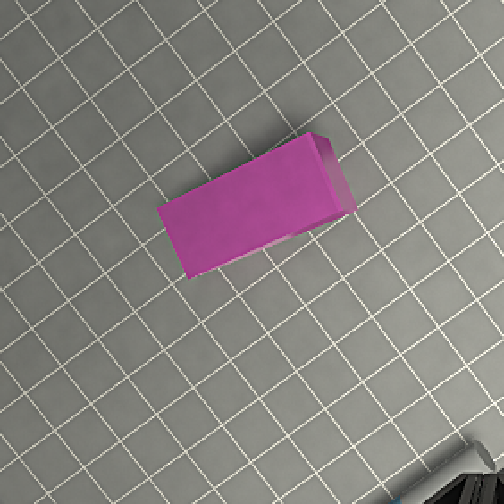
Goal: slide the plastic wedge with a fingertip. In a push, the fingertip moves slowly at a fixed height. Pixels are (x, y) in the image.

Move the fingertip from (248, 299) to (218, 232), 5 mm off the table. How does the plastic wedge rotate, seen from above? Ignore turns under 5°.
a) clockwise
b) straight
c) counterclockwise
a
